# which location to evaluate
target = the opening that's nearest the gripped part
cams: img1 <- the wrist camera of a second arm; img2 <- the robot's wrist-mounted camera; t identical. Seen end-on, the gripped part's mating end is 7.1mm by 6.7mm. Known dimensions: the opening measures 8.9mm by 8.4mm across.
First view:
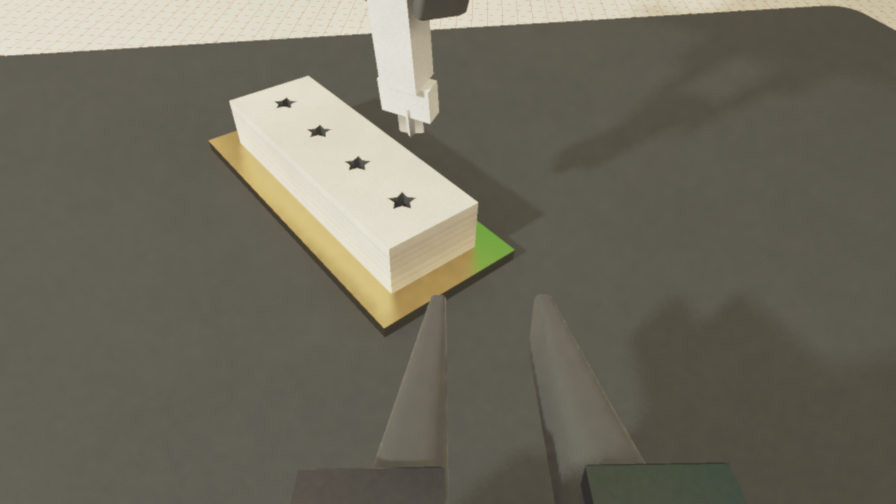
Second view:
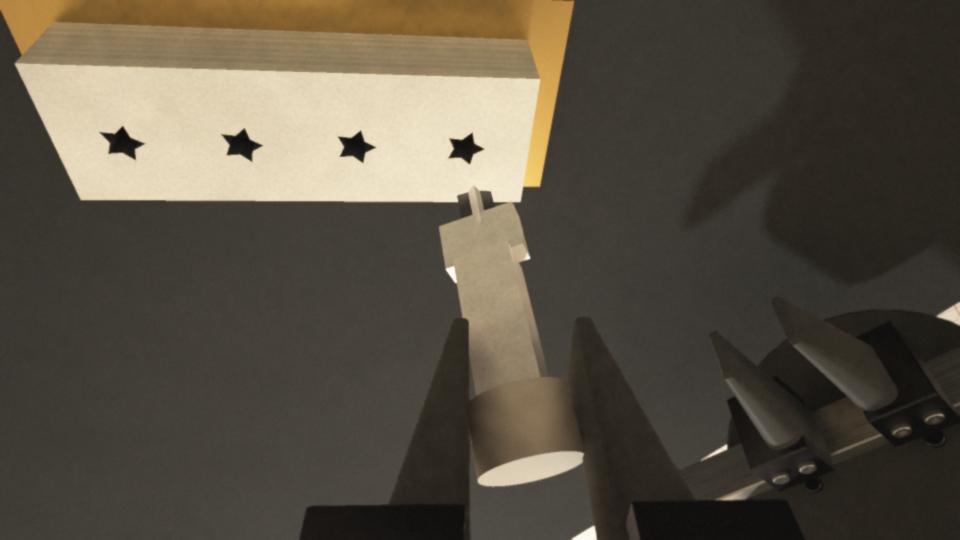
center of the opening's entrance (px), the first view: (402, 200)
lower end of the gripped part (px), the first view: (412, 129)
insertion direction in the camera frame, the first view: [-0.03, 0.72, 0.69]
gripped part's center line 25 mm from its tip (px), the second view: (495, 297)

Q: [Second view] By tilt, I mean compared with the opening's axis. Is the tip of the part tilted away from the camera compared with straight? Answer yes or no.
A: no

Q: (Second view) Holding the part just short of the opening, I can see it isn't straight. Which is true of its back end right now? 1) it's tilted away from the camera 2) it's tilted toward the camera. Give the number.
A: 1
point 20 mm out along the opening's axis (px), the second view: (471, 202)

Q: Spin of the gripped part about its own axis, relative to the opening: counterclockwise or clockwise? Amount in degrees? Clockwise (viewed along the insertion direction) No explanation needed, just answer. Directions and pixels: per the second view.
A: 24.4° counterclockwise

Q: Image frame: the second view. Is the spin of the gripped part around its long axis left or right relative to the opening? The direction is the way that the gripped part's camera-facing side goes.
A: left
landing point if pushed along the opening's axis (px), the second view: (465, 131)

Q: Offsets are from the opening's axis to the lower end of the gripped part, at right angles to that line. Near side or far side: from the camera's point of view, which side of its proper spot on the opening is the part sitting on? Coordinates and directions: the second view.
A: Near side

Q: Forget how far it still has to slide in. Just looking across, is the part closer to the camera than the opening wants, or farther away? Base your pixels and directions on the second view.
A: closer
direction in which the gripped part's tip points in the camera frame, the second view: [-0.16, -0.81, 0.57]
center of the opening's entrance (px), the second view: (464, 148)
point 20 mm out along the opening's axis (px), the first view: (400, 147)
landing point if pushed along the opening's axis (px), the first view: (413, 194)
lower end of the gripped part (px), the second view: (473, 196)

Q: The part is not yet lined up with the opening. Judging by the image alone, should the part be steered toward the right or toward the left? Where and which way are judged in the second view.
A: Toward the left

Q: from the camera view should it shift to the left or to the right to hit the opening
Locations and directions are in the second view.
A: to the left
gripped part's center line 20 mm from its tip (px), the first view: (406, 70)

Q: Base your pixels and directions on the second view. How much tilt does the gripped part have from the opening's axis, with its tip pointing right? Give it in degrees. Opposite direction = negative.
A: -3.4

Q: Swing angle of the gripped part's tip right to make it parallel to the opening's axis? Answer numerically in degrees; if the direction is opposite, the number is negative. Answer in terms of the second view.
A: 3.4
